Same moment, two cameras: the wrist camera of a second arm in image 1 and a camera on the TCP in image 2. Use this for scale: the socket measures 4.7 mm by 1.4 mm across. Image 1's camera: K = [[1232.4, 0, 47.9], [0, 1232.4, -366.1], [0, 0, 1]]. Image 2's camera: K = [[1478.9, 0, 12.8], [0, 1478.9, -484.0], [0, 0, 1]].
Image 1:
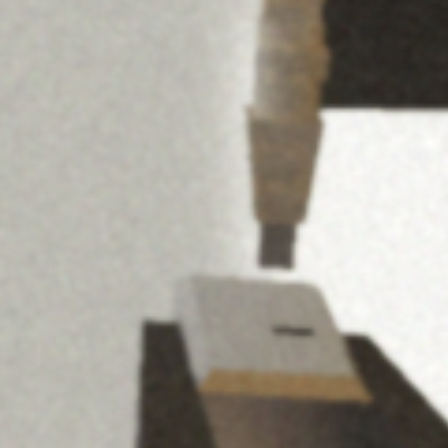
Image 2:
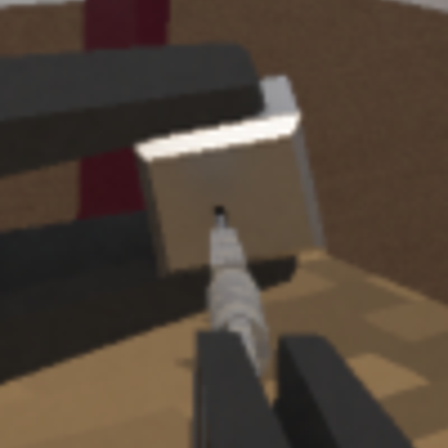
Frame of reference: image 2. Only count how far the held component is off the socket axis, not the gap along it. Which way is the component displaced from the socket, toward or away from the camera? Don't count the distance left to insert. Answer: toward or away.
toward
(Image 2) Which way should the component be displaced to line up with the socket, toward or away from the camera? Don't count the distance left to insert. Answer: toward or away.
away
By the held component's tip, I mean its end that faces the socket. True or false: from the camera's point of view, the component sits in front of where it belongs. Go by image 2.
True
